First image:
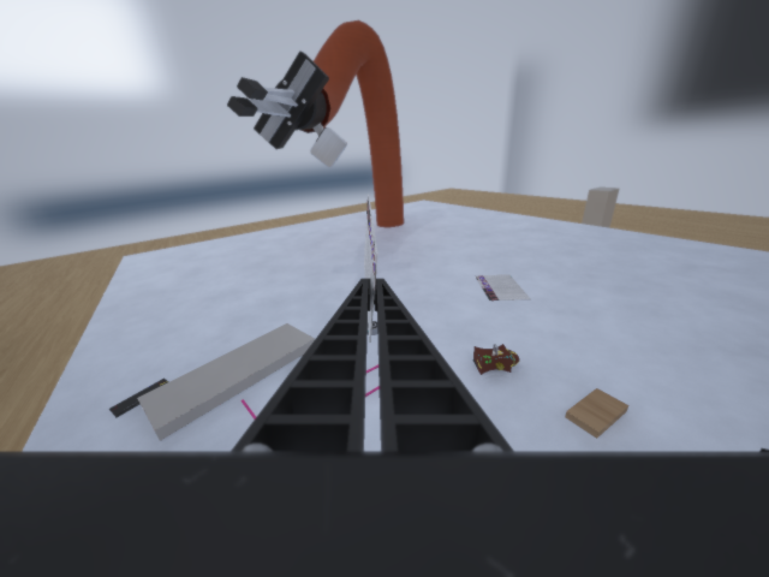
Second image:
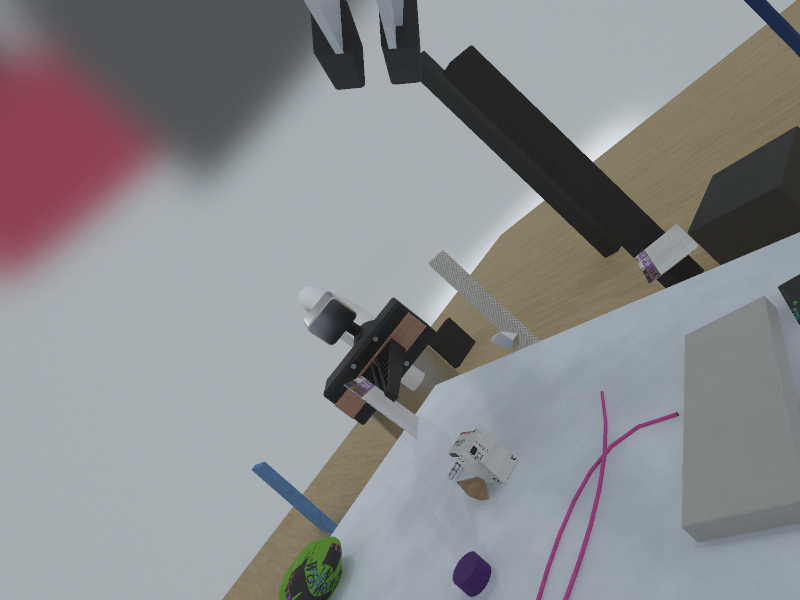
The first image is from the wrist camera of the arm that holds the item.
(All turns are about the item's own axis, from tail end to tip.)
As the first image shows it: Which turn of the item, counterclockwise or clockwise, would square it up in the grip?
counterclockwise

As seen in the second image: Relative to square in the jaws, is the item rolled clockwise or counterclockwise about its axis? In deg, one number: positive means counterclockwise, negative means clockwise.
3

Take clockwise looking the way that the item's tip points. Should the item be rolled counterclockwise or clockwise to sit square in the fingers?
counterclockwise
